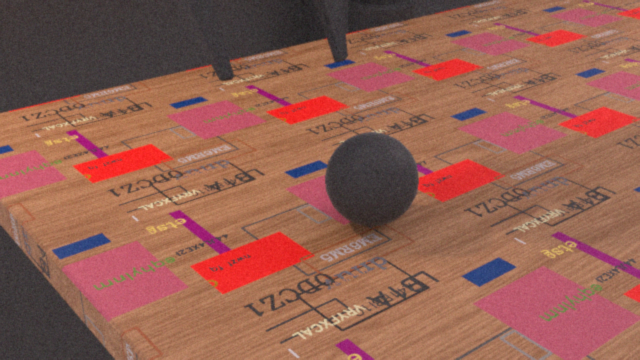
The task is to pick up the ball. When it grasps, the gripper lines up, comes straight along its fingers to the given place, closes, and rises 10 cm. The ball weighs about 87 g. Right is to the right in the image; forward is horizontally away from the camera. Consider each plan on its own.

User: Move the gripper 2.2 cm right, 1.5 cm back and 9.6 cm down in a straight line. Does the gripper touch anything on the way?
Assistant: Yes.

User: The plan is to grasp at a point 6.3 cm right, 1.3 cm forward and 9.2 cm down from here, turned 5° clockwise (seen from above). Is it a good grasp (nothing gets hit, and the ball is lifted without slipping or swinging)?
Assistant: No
